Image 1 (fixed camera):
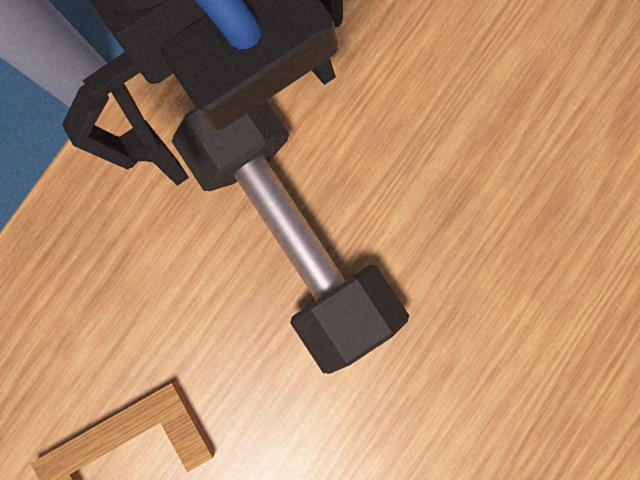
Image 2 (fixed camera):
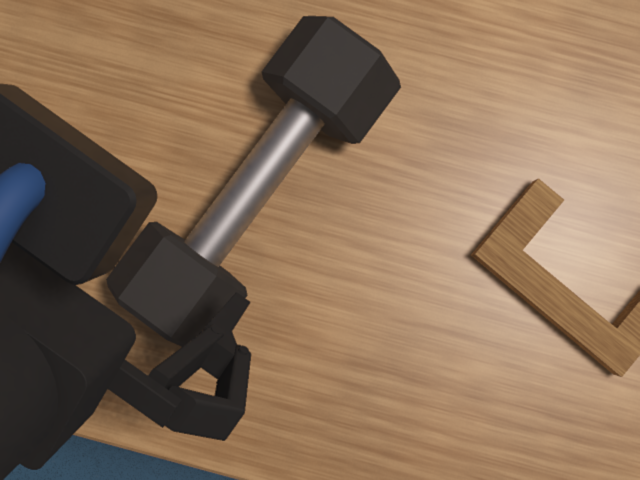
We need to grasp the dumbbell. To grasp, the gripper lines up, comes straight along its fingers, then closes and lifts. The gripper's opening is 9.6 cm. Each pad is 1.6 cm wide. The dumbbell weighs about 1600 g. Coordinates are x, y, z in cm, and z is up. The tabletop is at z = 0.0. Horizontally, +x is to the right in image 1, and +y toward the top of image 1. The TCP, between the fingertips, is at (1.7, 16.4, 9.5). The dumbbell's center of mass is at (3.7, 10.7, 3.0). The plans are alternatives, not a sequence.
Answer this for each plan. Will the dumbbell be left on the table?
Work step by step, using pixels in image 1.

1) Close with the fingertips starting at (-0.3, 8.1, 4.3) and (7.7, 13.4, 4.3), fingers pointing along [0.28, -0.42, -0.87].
Open fingertips: (226, 266) and (349, 185)
Their height above the table: 4.3 cm
Way in: clear.
The fingers overlap it by 0.3 cm from their tips.
They meet a corner or a slope.
That's too steep for friction to hold.
Answer: Yes.

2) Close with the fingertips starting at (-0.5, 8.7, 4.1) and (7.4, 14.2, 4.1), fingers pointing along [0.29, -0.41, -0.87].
Open fingertips: (225, 257) and (344, 173)
Their height above the table: 4.1 cm
Way in: clear.
The fingers overlap it by 0.5 cm from their tips.
They meet a corner or a slope.
That's too steep for friction to hold.
Answer: Yes.
